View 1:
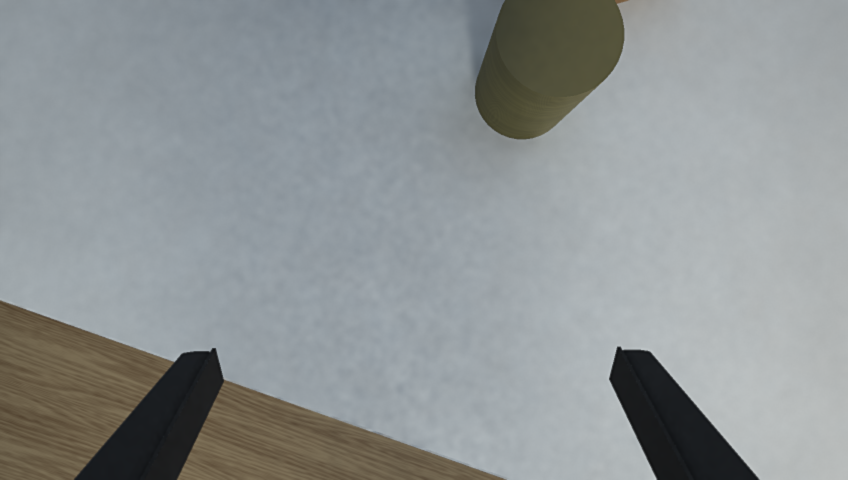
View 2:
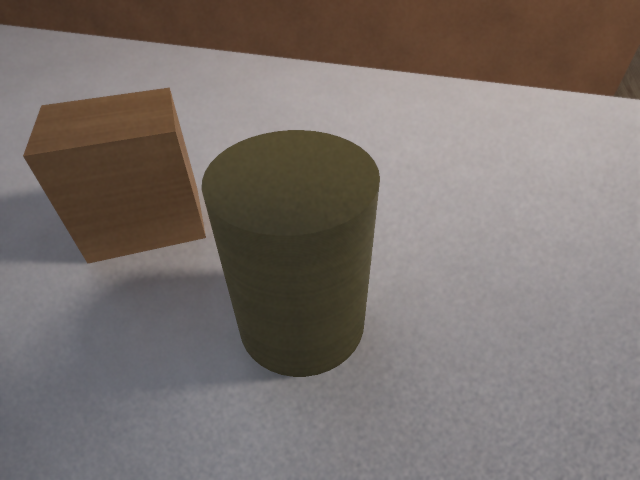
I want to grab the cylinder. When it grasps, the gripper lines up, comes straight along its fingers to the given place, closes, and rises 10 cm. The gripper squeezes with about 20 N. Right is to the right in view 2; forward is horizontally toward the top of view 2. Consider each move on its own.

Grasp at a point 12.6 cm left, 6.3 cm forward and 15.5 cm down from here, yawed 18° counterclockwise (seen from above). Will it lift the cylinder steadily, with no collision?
Yes.

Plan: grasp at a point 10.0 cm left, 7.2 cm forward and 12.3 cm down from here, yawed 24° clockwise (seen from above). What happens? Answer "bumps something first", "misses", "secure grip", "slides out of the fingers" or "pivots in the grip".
slides out of the fingers

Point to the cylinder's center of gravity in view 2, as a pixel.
(297, 259)
